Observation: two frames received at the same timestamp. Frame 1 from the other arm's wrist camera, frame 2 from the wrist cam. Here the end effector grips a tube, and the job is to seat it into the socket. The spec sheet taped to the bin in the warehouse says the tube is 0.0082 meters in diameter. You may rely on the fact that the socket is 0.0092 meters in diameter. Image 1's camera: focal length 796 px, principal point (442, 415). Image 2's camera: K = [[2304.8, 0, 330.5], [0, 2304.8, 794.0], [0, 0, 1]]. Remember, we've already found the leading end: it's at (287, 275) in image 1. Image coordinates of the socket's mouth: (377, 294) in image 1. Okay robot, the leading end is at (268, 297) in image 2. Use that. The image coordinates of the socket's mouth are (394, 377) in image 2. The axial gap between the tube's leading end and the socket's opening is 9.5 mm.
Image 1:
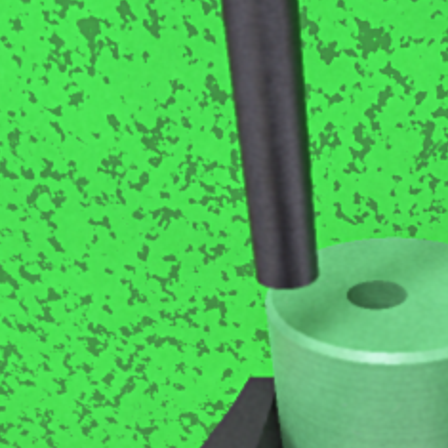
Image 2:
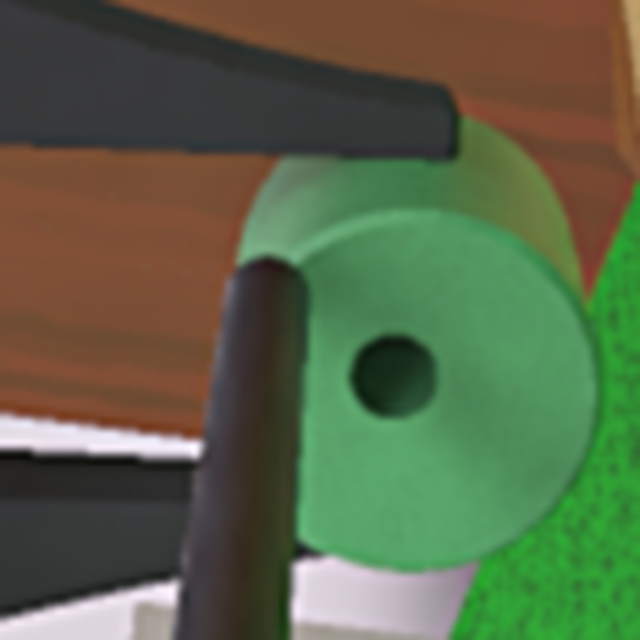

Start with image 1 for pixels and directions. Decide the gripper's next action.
Shift the tube 12.2 mm to the right and 11.4 mm further from the camera. Then push it straight in.
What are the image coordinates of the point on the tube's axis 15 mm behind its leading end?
(276, 161)
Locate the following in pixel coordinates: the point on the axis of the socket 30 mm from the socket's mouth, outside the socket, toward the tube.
(371, 85)
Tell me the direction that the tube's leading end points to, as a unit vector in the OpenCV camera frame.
[-0.02, 0.80, 0.60]
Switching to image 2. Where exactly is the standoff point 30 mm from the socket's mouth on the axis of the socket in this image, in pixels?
(398, 494)
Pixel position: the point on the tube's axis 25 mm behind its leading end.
(258, 390)
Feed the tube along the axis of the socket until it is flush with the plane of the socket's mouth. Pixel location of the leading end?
(271, 266)
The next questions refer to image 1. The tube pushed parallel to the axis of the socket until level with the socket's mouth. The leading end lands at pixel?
(293, 337)
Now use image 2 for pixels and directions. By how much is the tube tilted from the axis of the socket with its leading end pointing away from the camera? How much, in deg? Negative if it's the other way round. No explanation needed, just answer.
0
